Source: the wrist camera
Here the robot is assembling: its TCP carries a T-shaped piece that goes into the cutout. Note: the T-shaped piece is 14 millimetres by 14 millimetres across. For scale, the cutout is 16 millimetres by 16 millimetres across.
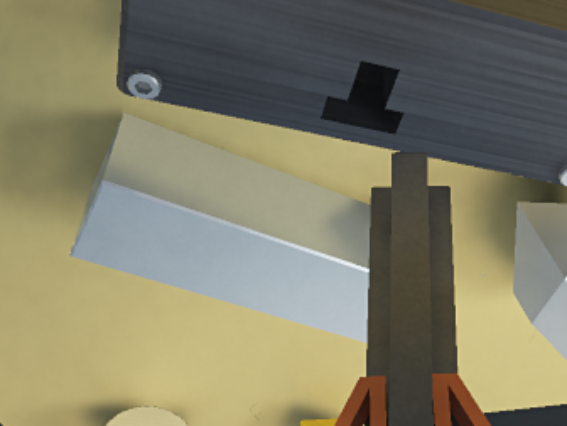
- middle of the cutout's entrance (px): (369, 97)
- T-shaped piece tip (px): (410, 174)
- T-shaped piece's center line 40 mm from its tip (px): (411, 396)
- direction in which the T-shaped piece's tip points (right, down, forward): [0.00, -0.83, 0.55]
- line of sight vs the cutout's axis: 38°
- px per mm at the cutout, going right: 5.0
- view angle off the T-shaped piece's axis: 54°
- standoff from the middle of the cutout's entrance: 25 mm
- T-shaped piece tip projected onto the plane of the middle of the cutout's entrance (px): (403, 85)
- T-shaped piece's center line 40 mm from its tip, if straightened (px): (426, 374)

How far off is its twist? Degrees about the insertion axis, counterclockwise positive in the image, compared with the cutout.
+20

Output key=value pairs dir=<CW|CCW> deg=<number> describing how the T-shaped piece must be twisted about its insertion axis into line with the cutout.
dir=CW deg=20

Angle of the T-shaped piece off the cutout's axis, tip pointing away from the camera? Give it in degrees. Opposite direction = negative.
-10

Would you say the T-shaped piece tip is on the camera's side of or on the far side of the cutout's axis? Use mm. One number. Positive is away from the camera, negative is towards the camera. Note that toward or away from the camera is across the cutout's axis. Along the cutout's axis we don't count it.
-2

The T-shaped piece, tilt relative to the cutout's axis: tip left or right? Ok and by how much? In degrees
right, 3°
